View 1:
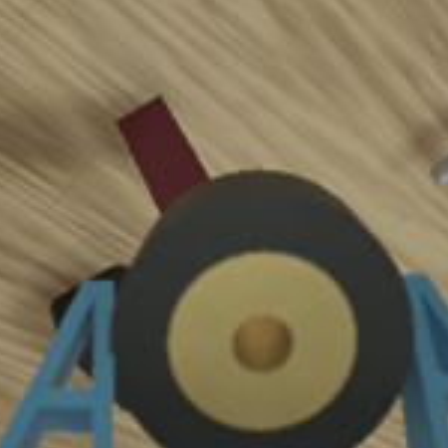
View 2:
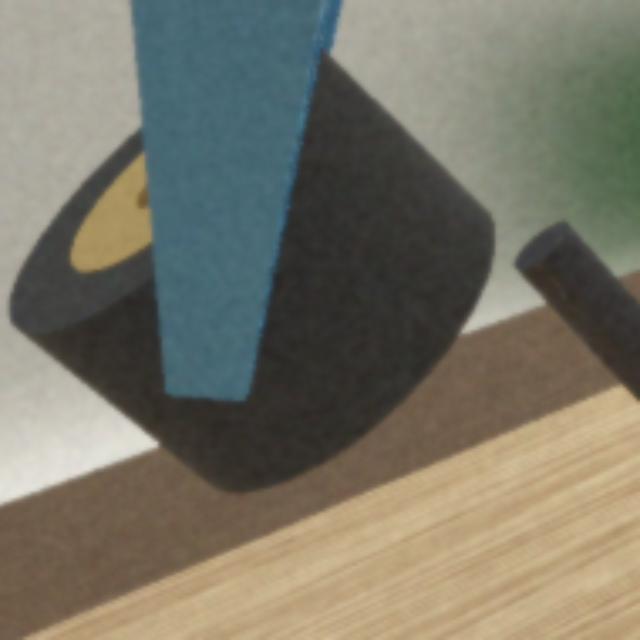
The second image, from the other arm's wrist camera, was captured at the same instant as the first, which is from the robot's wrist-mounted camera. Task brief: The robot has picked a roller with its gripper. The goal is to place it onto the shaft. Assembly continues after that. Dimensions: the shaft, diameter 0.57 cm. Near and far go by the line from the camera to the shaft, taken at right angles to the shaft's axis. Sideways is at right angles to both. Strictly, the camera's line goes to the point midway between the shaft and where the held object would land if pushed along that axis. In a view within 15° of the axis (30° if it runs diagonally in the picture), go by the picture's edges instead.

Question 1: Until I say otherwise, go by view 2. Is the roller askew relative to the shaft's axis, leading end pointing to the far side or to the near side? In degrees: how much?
Far side, 5.6 deg
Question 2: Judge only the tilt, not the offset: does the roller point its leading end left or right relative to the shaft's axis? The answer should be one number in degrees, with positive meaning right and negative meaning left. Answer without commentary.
2.8
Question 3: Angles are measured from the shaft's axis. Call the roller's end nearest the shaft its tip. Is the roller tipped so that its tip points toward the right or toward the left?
Its tip points toward the right.
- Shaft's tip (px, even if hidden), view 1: (272, 403)
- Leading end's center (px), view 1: (257, 292)
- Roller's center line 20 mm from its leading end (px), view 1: (262, 342)
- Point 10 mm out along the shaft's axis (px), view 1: (285, 434)
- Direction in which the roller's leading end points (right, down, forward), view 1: [0.13, -0.02, 0.99]
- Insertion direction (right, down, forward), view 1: [0.02, -0.03, 1.00]
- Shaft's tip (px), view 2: (541, 245)
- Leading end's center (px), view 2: (353, 345)
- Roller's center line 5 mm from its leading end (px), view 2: (310, 306)
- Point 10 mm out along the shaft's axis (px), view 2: (462, 158)
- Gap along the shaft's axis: 3.6 mm
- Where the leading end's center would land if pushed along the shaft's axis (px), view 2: (382, 375)
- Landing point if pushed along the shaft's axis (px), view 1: (253, 285)
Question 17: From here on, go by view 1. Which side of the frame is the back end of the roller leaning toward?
Left
